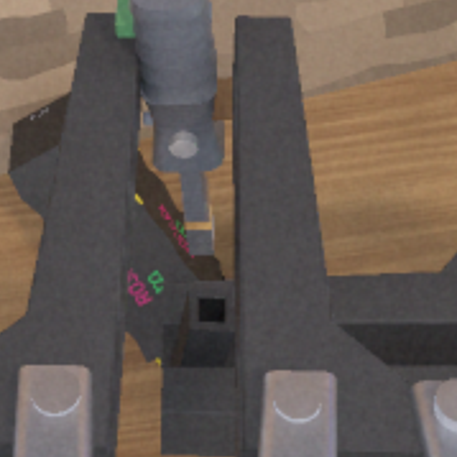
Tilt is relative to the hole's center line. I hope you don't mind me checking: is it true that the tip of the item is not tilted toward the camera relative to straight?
Yes
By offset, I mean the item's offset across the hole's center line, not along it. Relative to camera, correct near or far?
Near
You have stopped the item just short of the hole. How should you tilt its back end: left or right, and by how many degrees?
Right, 13°
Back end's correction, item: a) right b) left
a
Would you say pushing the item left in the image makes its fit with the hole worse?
Yes
